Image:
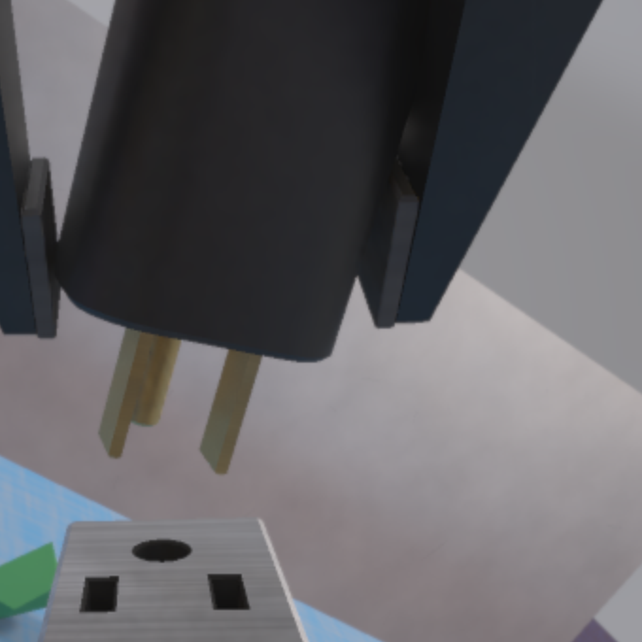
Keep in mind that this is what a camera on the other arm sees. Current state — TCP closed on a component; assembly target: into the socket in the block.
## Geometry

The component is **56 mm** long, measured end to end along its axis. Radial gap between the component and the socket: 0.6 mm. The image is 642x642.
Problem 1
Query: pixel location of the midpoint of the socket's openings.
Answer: (162, 571)
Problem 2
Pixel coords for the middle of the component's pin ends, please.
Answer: (150, 439)
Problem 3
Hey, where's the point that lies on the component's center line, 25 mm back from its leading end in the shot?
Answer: (206, 238)
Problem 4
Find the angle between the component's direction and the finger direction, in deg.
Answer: 31
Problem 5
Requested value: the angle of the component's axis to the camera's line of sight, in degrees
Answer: 71
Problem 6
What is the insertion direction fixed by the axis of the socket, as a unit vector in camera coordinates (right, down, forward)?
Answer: [0.03, 0.99, 0.14]
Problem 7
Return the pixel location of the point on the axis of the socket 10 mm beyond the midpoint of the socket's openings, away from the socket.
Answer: (160, 479)
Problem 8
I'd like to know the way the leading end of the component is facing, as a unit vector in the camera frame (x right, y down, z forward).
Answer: [-0.24, 0.94, 0.24]
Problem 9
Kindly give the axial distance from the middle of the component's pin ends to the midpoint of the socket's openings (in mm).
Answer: 10
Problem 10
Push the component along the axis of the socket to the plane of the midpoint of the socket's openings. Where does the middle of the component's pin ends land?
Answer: (153, 522)
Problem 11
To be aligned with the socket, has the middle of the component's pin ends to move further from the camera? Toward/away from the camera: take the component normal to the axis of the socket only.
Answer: no
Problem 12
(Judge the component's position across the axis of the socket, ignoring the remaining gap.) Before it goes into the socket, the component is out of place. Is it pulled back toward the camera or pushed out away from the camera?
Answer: Pushed out
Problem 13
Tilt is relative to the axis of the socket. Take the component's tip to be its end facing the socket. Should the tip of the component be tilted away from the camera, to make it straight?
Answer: No
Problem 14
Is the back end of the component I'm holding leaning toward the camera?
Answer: Yes.
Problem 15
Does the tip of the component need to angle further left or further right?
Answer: Further right
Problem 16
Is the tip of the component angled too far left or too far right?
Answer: Too far left
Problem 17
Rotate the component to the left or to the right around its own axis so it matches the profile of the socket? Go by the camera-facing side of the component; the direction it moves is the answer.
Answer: left
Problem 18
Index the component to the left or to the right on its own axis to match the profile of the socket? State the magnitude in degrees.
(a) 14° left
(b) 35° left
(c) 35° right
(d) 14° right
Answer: a
